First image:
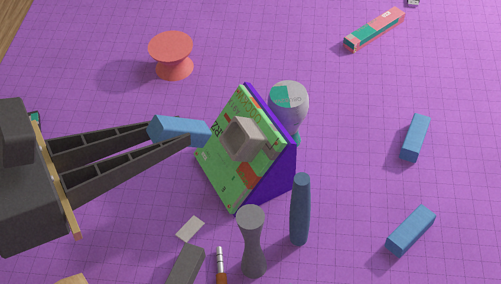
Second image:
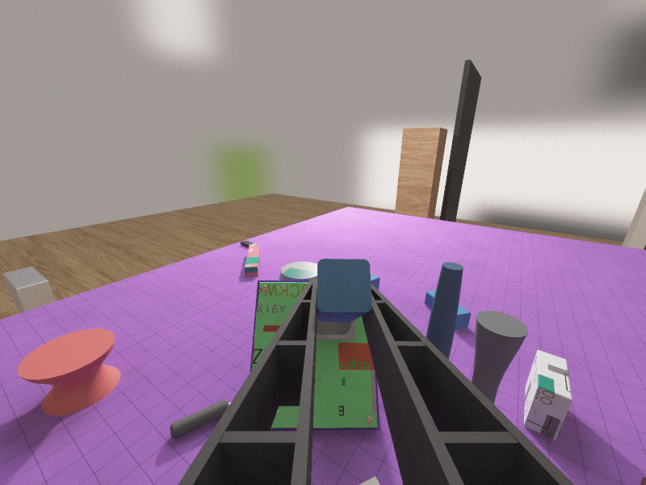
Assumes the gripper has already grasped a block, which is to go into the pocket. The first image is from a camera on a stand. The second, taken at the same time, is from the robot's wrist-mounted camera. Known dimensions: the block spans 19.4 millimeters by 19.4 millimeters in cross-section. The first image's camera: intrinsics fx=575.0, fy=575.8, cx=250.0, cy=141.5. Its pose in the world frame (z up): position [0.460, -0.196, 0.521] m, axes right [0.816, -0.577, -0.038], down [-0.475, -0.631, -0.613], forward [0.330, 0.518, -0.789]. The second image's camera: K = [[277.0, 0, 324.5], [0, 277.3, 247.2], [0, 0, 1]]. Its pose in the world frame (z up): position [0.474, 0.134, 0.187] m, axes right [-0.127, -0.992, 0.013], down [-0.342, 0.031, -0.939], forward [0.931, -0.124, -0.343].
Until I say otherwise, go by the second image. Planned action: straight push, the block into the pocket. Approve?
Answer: Yes. It's lined up and straight, so guide it straight in.
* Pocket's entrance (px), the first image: [233, 138]
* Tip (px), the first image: [202, 134]
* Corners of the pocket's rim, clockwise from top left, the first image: [234, 118], [247, 137], [232, 157], [220, 138]
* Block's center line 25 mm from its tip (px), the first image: [181, 132]
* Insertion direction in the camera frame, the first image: [0.71, 0.08, 0.70]
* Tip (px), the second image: [335, 303]
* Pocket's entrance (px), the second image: [331, 313]
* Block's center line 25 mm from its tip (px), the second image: [338, 297]
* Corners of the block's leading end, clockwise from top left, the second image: [318, 286], [352, 286], [353, 322], [317, 322]
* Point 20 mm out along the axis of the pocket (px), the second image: [332, 310]
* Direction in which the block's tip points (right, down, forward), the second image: [-0.02, 0.32, 0.95]
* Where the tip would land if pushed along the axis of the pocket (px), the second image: [332, 311]
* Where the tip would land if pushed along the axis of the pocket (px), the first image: [234, 137]
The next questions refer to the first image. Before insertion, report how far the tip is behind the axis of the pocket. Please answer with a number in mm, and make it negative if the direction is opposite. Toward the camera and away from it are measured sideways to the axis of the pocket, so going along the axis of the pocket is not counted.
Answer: -1.6
